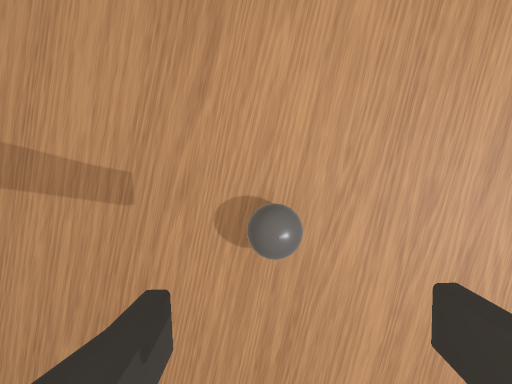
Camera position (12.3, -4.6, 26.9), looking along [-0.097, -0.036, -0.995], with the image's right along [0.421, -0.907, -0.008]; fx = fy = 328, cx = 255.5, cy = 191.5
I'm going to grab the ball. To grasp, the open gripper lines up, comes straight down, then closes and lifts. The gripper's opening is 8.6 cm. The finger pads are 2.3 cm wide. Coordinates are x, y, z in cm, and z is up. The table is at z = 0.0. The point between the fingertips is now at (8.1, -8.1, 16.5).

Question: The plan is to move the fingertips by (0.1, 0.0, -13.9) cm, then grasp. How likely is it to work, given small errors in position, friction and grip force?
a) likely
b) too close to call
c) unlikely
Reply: a

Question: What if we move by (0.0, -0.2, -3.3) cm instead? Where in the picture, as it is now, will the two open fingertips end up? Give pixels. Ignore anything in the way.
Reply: (196, 286) and (396, 281)

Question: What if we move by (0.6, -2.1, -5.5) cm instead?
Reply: (243, 274) and (416, 270)
